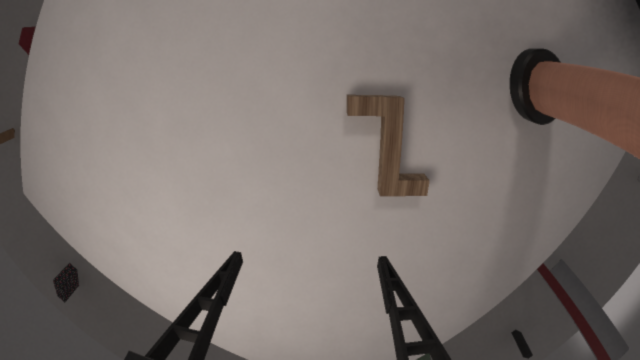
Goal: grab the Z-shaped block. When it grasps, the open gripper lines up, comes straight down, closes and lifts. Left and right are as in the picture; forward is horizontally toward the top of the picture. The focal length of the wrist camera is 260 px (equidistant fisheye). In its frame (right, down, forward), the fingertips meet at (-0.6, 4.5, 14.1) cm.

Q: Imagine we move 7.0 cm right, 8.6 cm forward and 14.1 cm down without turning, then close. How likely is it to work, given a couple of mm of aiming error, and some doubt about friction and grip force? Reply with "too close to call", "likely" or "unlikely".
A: unlikely

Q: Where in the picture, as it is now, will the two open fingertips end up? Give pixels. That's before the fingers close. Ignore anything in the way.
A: (351, 84) and (429, 90)

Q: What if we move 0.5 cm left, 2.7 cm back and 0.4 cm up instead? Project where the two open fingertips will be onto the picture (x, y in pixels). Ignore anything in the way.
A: (240, 291) and (364, 297)

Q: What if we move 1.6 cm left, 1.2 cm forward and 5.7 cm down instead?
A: (241, 193) and (346, 195)

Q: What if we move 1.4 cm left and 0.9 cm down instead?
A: (225, 245) and (352, 251)

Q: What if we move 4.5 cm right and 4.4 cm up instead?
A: (315, 326) and (476, 314)
